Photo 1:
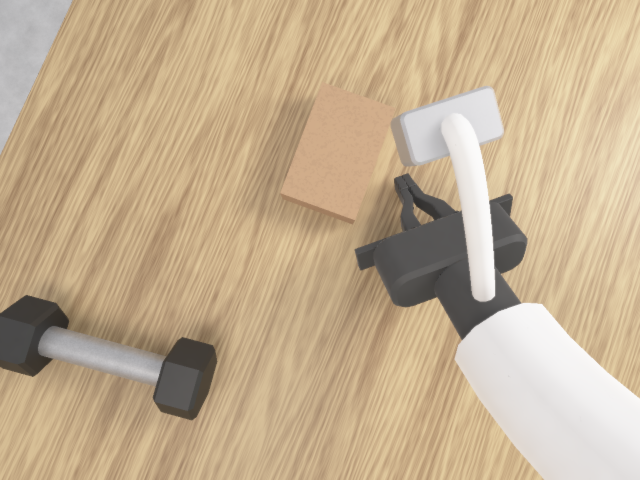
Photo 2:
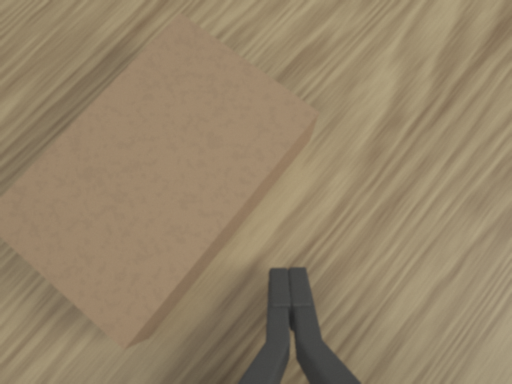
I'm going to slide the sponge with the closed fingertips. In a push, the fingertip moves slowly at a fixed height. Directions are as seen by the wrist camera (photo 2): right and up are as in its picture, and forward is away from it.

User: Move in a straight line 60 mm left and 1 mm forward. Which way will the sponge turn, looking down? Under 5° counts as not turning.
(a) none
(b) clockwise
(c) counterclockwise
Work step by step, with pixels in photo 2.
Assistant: The push goes from (287, 280) to (125, 281).
In photo 2, it goes mostly left.
The center of mass is at (164, 175). Projected to the push's height, it's at (168, 180).
The push's line passes below the center of mass.
Pushing left, below the center of mass, turns it clockwise.
Answer: b

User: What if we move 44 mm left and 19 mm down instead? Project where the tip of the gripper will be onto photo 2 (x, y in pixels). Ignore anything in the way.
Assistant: (169, 331)
